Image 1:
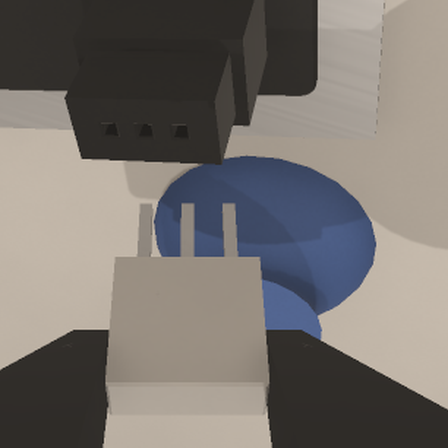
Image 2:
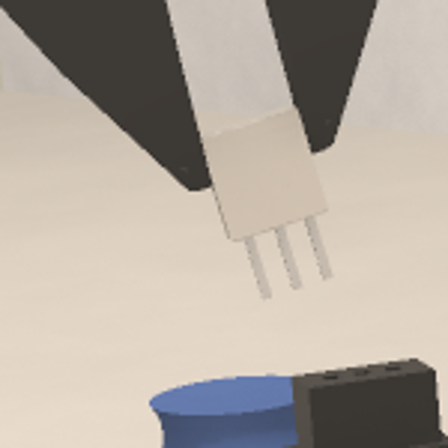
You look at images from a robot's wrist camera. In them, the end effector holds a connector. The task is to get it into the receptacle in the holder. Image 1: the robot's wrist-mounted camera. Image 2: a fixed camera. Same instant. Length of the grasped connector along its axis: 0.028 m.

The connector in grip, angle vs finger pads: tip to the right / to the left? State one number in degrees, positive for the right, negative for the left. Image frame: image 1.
0.0
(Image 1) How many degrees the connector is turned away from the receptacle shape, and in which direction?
7.1° clockwise
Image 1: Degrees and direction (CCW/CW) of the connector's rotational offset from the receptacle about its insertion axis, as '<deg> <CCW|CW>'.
7.1 CW
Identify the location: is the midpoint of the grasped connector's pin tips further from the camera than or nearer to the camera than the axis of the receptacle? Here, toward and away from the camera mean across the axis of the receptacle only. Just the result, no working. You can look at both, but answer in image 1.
Nearer
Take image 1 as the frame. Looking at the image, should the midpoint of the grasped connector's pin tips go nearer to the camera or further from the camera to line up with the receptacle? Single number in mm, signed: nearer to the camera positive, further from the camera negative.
-3.7
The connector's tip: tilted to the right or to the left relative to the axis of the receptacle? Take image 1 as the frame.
Left
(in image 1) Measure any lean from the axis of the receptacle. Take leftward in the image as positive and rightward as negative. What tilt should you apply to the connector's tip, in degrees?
-11.5°
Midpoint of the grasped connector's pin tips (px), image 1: (187, 207)
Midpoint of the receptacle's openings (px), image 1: (144, 131)
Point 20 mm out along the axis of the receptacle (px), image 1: (105, 232)
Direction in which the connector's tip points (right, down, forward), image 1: [0.00, -0.76, 0.65]
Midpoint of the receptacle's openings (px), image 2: (362, 373)
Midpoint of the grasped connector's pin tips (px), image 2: (297, 288)
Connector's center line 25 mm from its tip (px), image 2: (251, 138)
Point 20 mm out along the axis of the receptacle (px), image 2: (351, 248)
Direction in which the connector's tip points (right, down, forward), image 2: [0.30, 0.95, 0.04]
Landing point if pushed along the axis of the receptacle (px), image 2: (306, 381)
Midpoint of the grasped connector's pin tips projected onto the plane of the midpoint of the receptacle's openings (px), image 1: (209, 133)
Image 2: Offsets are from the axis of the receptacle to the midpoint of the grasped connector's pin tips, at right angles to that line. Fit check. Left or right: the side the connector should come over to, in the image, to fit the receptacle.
Right
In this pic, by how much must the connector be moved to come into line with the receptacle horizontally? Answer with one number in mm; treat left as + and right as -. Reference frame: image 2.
-9.0 mm
